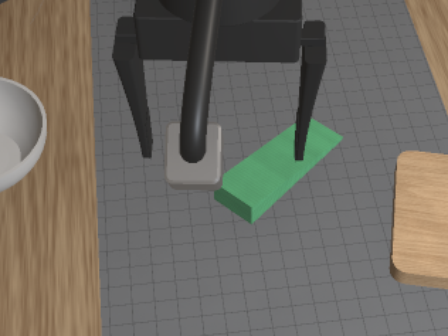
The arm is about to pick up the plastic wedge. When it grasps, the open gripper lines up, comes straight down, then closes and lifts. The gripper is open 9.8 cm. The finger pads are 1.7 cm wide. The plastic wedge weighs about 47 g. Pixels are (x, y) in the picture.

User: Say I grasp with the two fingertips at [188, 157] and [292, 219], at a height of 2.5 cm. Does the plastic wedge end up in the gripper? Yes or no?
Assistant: No
